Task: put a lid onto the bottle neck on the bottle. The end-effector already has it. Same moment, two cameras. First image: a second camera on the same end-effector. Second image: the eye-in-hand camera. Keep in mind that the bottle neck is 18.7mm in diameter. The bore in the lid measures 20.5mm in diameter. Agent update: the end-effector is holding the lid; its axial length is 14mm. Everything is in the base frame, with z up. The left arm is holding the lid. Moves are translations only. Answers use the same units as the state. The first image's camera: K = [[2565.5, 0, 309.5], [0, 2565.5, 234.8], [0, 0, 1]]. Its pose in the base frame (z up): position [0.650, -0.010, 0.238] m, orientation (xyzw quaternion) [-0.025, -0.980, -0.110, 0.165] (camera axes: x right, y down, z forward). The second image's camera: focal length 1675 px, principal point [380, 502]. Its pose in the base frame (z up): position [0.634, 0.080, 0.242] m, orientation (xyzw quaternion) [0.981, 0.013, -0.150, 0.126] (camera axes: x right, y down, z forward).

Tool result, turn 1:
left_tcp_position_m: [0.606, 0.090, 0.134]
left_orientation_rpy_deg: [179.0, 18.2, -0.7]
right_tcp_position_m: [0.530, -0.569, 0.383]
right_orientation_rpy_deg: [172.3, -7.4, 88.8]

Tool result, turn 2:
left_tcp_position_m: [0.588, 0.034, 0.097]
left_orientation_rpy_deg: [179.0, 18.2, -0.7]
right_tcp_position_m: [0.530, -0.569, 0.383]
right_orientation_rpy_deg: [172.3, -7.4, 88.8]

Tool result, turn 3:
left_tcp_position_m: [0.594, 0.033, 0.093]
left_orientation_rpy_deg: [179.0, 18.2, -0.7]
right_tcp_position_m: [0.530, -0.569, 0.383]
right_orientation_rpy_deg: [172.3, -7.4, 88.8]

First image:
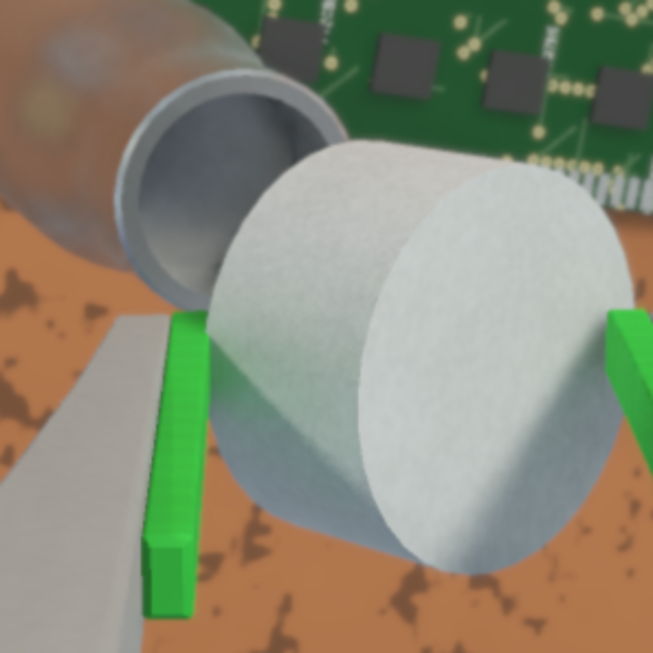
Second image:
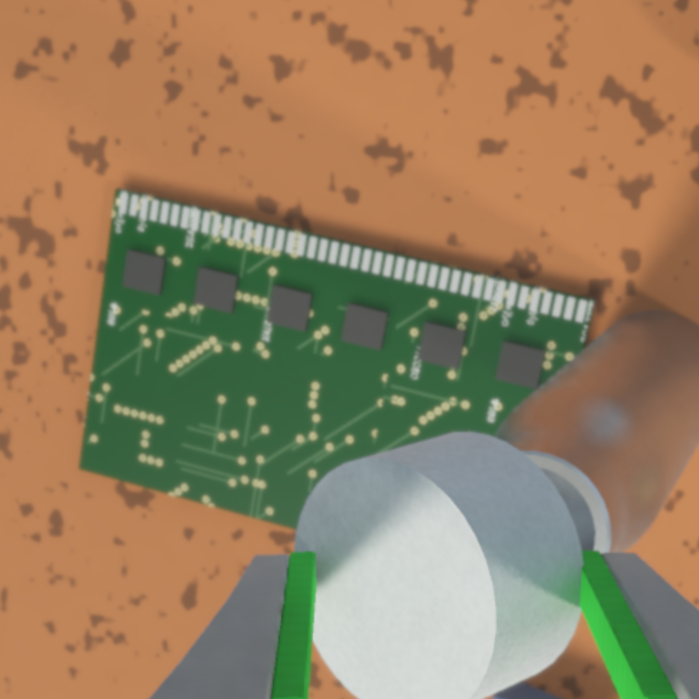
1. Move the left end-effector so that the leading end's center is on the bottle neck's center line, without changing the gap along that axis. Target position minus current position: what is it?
[-0.001, -0.004, 0.000]
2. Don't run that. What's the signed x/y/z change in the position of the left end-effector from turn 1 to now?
[-0.012, -0.057, -0.041]
